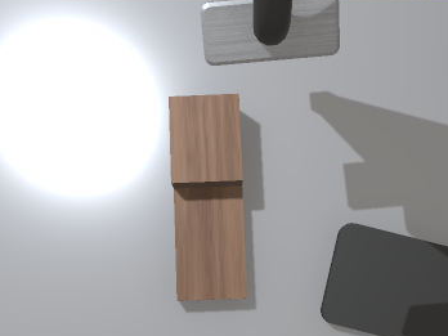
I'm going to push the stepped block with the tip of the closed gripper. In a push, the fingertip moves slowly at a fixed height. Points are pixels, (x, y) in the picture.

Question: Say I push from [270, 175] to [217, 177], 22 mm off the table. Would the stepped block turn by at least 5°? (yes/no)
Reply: no
